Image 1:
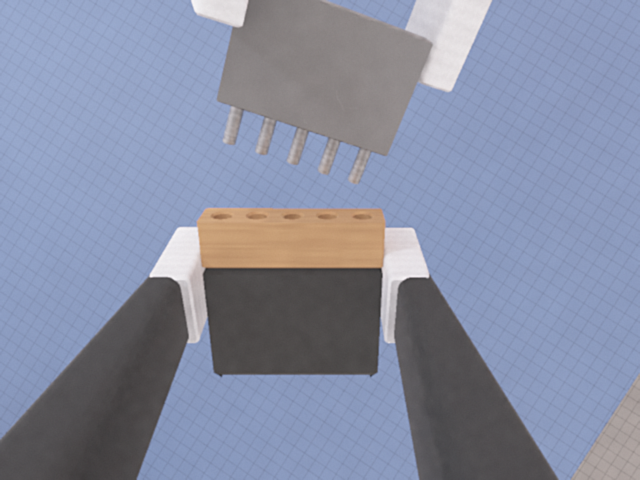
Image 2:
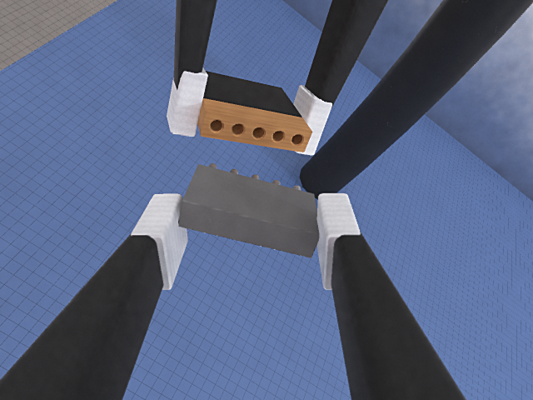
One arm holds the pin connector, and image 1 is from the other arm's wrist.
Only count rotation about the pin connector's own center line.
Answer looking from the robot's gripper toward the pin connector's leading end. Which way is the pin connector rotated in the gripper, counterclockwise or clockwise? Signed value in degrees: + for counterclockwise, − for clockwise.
-16.2

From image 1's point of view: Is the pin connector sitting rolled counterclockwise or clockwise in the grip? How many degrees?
clockwise, 16.2°

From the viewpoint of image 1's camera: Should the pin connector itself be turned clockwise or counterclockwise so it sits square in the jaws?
counterclockwise

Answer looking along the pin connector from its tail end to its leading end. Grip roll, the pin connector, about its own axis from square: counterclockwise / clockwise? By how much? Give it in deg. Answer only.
clockwise, 16.2°
